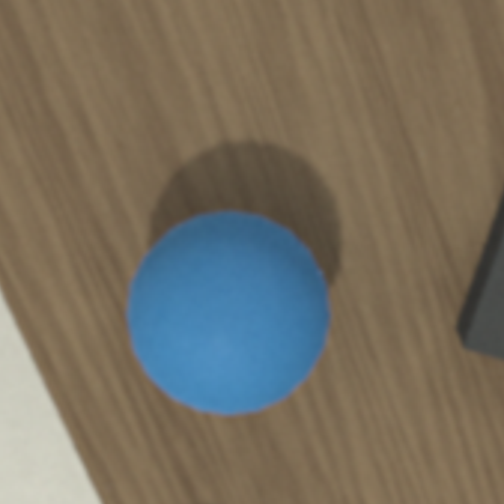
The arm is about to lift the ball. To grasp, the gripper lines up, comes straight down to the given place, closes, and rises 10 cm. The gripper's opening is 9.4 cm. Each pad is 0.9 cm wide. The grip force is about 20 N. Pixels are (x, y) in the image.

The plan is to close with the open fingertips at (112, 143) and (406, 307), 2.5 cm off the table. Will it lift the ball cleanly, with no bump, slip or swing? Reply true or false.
false
